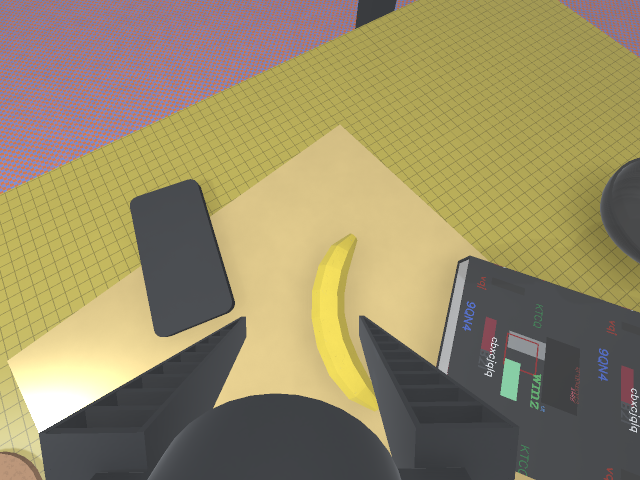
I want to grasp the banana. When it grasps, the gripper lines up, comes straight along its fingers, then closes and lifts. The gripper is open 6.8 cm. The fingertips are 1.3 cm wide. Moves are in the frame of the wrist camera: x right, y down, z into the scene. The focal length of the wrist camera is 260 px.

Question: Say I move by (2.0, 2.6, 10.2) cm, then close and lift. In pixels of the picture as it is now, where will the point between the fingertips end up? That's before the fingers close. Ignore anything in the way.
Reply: (329, 318)

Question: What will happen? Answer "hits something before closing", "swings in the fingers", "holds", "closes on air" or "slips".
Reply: holds

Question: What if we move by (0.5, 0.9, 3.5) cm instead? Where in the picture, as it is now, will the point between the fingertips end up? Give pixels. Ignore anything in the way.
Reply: (313, 322)

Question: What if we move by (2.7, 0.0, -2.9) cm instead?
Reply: (353, 345)

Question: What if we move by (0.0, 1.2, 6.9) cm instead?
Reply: (307, 313)

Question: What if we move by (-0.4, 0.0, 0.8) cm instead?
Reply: (297, 321)
